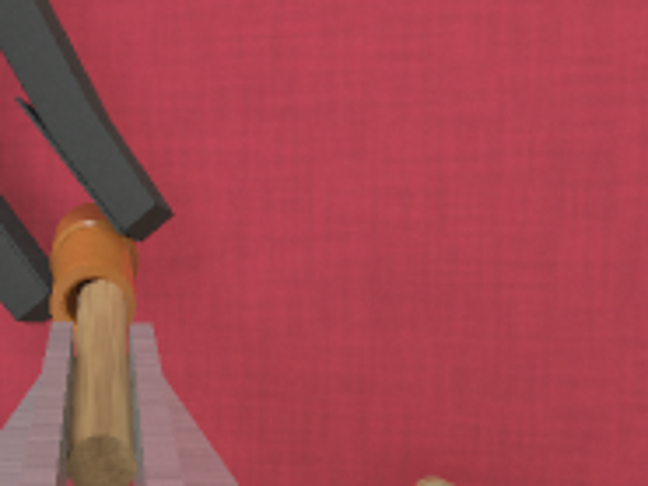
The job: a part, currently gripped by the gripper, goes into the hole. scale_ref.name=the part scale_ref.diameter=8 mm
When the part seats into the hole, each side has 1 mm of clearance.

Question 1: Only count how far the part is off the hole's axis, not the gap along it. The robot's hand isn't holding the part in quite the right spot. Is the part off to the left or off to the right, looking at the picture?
It's off to the right.
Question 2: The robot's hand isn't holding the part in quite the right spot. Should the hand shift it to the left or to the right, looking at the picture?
It should shift it to the left.
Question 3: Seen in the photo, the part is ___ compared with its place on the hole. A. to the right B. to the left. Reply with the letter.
A
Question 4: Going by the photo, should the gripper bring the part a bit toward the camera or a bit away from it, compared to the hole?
A bit away from the camera, 3.9 mm.
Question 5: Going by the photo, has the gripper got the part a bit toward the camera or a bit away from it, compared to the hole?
A bit toward the camera, 3.9 mm.
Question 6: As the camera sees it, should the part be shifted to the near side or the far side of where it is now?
the far side
